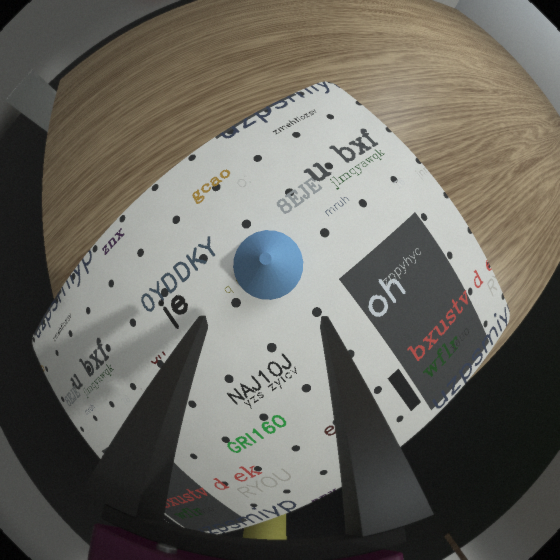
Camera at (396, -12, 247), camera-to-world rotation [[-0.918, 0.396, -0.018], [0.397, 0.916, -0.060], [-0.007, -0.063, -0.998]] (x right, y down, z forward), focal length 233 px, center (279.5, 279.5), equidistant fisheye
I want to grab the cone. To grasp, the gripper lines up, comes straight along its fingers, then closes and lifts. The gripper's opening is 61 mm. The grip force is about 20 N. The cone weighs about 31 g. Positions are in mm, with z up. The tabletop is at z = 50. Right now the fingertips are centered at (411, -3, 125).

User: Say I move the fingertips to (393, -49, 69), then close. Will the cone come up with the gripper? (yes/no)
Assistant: no
